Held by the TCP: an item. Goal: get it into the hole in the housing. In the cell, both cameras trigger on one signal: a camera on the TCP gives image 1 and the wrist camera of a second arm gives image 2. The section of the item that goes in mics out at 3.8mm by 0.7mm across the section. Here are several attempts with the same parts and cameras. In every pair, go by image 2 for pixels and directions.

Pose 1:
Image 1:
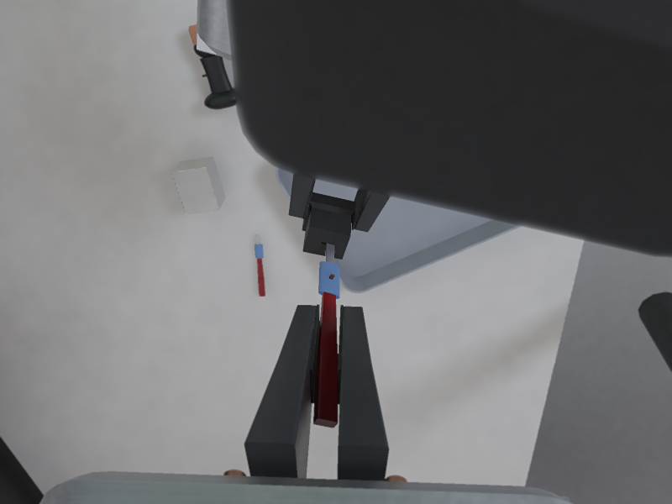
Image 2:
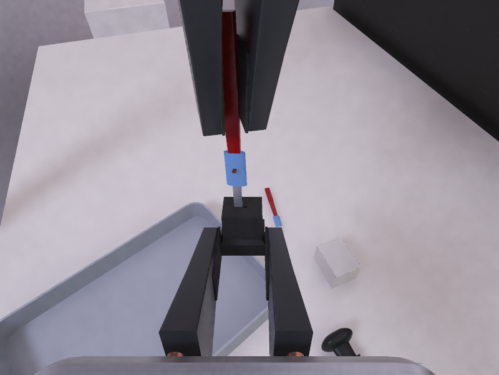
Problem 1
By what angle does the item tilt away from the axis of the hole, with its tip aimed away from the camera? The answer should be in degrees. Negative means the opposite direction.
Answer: 0

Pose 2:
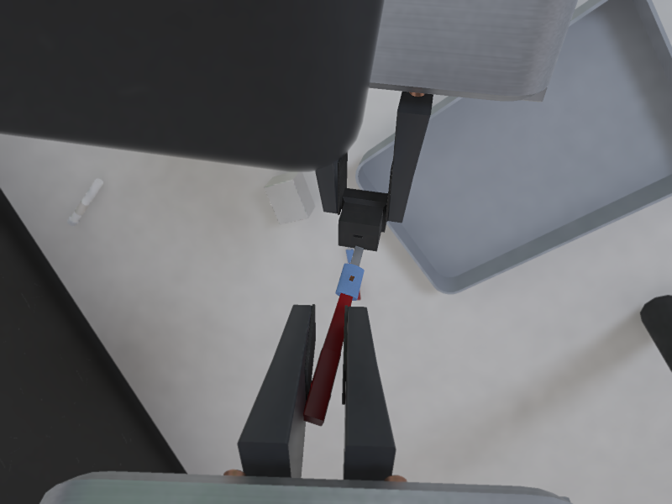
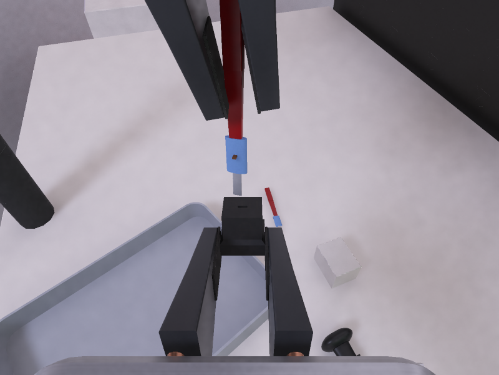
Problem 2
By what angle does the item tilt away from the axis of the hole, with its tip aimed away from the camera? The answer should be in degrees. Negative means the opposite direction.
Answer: 1

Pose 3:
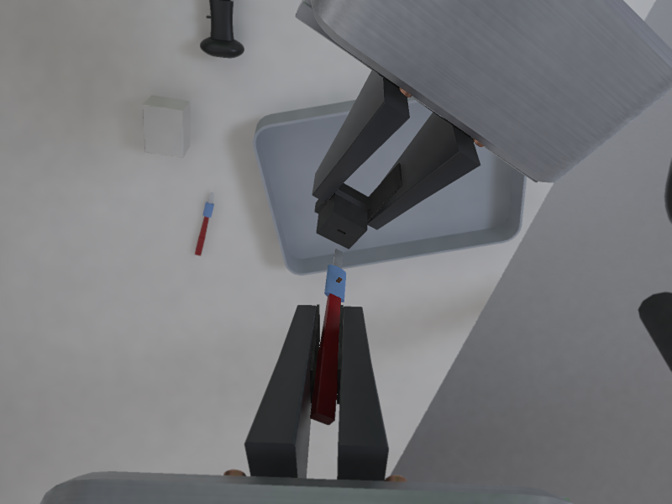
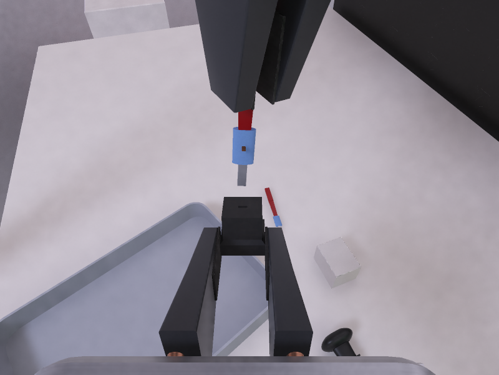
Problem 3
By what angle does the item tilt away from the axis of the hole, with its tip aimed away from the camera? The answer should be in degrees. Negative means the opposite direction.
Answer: 4
